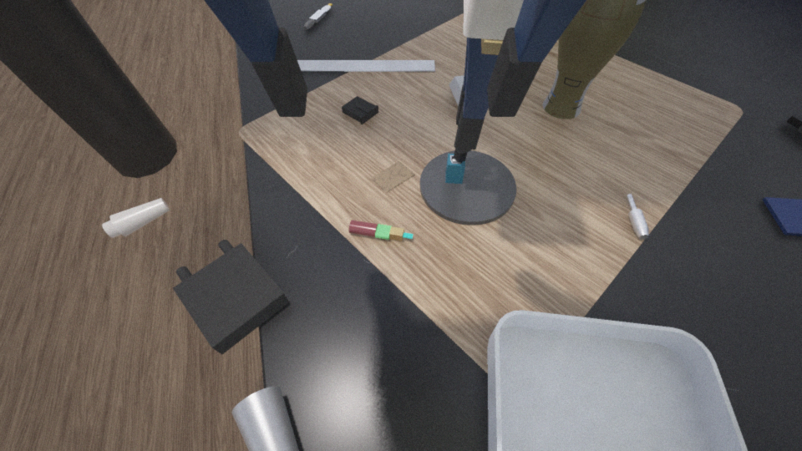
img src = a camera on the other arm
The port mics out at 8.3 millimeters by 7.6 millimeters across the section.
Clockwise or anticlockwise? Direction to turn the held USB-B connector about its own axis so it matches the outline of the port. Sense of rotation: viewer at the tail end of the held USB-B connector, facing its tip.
Clockwise
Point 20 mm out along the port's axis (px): x=459, y=140
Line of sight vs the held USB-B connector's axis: 43°
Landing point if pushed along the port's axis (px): x=459, y=159
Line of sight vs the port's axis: 46°
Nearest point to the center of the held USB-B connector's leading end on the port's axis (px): x=456, y=158
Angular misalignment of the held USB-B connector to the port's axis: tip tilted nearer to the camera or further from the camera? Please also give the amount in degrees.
Further, 4°
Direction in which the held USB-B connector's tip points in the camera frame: [-0.02, 0.52, 0.85]
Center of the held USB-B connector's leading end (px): x=460, y=158
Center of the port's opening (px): x=456, y=159
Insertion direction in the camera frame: [0.01, 0.58, 0.81]
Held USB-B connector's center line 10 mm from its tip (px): x=462, y=149
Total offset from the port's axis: 3 mm
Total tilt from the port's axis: 5°
